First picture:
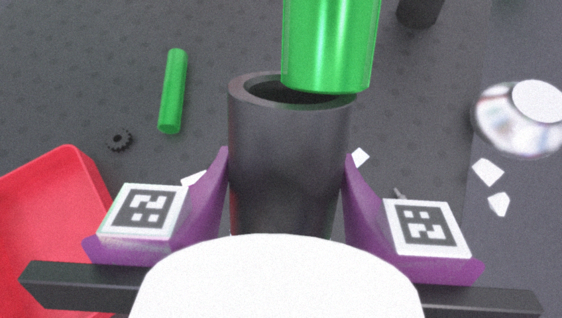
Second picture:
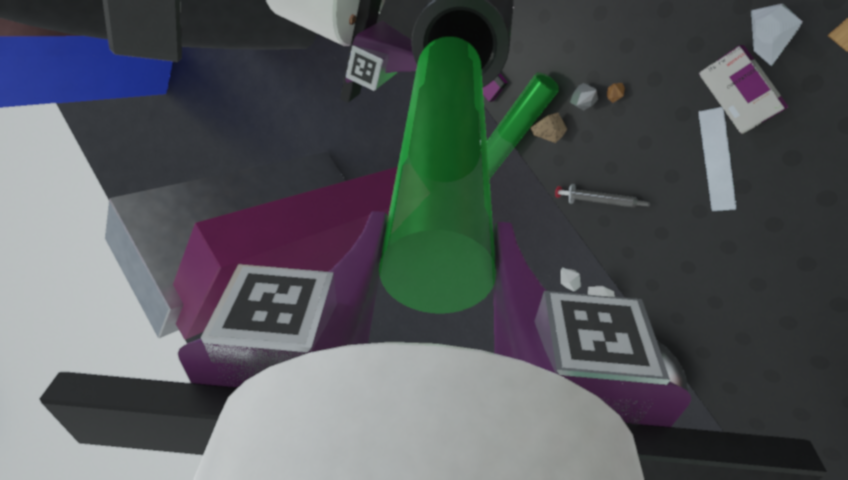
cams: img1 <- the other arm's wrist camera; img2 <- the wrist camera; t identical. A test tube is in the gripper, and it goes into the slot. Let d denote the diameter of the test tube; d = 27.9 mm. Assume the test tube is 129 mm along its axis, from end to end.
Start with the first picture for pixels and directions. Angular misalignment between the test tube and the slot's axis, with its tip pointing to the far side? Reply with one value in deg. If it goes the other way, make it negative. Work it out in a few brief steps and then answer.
If it were straight, the test tube would be seen about 74° from end-on
It's seen about 79° from end-on
Its rear end leans 79 - 74 = 5° to the far side, so its tip points to the near side
Final answer: -5
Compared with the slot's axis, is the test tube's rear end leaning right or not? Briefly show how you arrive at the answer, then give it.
Tip at (323, 85)
20 mm back along its center line: (329, 17)
If it were straight, that would be at (332, 18)
The difference has a component of 2.8 px left
At about 3.42 px/mm, that's 2.8 / 3.42 = 0.8 mm
Its rear end leans asin(0.8 / 20) = 2° that way, so its tip points right
Final answer: no
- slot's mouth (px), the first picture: (292, 87)
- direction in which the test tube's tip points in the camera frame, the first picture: [-0.03, 0.91, 0.41]
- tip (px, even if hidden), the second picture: (449, 68)
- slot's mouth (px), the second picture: (459, 46)
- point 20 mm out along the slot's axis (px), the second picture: (454, 63)
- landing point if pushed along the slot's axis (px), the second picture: (449, 67)
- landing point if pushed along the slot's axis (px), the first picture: (323, 90)
